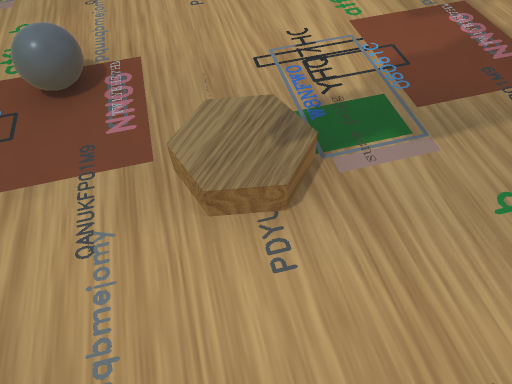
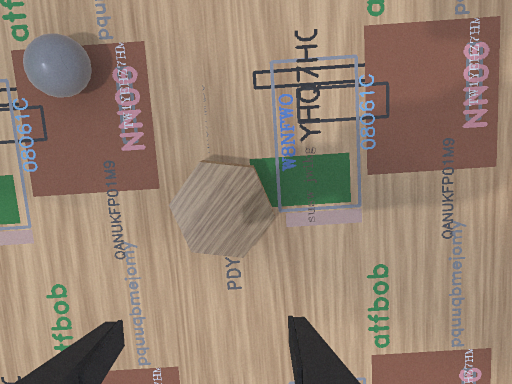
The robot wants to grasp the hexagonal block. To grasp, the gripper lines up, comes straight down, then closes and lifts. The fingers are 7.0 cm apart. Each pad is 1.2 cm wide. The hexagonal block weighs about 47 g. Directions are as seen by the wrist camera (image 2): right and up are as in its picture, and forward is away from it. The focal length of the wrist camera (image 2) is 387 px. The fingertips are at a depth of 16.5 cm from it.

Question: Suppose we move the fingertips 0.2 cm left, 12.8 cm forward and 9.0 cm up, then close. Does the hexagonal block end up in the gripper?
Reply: No
